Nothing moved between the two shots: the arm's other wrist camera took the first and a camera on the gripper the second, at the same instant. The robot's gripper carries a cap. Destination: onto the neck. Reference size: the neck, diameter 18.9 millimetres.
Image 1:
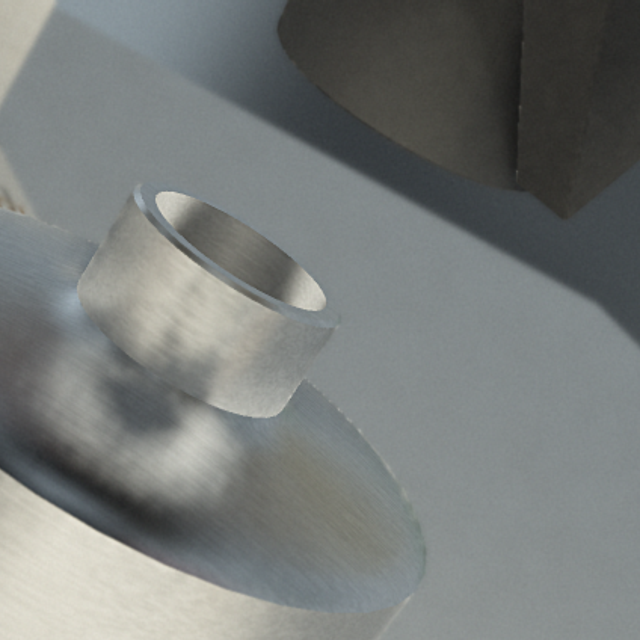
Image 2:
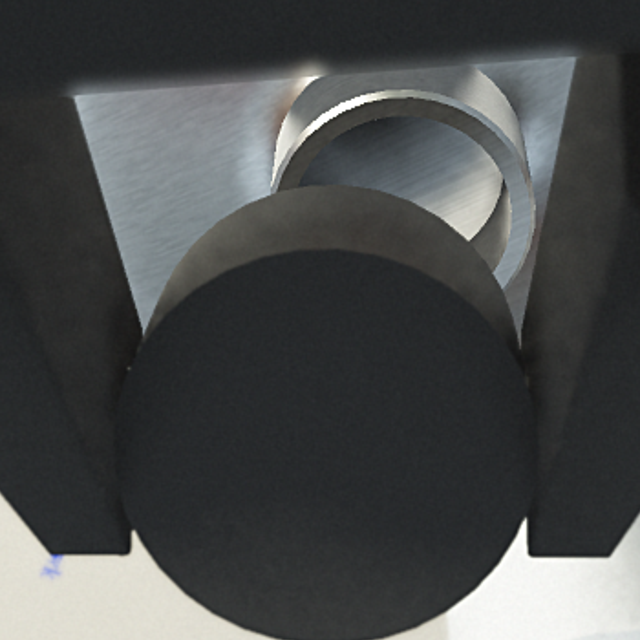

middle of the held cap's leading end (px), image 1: (416, 104)
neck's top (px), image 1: (243, 250)
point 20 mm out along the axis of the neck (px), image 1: (383, 29)
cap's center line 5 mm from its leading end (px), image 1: (448, 44)
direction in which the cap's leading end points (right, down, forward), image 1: [-0.49, 0.73, 0.49]
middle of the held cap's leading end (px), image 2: (332, 368)
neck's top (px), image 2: (401, 221)
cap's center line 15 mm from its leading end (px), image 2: (325, 455)
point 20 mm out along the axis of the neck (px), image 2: (405, 360)
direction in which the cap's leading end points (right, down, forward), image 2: [0.03, -0.42, 0.91]
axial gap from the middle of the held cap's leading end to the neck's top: 17.0 mm
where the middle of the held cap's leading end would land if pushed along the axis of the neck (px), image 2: (337, 250)
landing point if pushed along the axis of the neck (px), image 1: (296, 287)
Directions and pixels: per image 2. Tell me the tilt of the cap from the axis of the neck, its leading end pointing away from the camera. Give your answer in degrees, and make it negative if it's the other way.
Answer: +11
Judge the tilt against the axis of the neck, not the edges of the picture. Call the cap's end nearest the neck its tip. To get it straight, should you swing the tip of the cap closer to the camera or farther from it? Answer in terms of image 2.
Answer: closer
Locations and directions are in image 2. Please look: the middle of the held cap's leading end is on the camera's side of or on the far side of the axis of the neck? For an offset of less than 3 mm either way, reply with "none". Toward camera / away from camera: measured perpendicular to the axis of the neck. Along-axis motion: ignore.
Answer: none
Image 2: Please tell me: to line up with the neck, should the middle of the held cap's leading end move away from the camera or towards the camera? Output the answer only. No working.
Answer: towards
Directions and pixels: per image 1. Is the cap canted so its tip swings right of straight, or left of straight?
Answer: Right
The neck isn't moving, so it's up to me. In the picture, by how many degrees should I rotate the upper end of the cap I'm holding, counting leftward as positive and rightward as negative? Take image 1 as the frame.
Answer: -5°
